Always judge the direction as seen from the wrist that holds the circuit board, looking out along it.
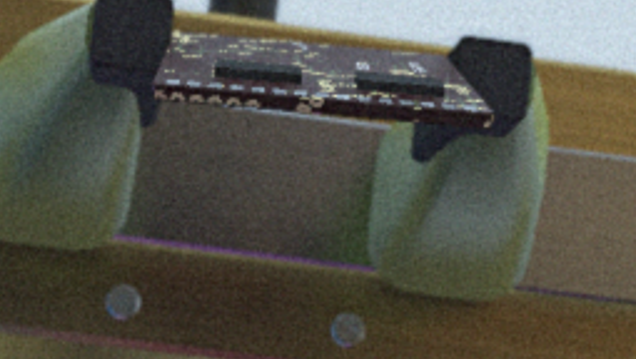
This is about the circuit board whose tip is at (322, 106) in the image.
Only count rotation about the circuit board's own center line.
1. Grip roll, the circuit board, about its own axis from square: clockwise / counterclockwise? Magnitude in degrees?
3 degrees clockwise

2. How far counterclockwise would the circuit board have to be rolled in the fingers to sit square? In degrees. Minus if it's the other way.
3
